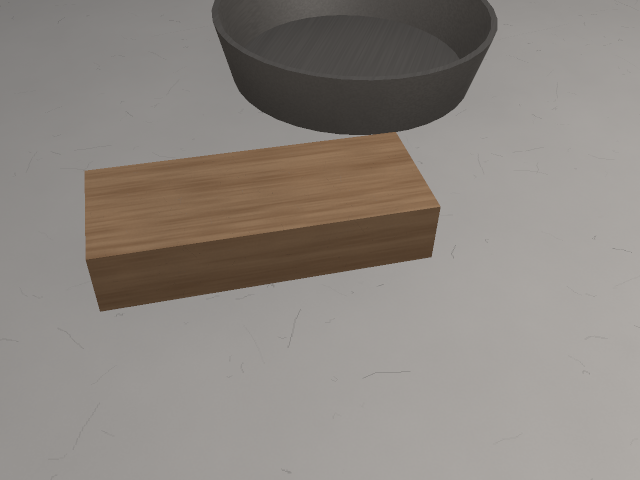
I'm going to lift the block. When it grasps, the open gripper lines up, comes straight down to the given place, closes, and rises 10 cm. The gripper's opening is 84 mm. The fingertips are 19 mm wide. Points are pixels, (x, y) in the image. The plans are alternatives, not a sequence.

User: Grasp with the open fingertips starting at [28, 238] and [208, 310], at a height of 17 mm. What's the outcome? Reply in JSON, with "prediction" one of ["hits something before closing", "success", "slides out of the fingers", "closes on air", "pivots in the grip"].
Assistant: {"prediction": "slides out of the fingers"}

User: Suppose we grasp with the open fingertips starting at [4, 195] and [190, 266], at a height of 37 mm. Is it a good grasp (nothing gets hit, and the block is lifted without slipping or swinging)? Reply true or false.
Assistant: false

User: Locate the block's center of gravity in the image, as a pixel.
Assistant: [260, 214]
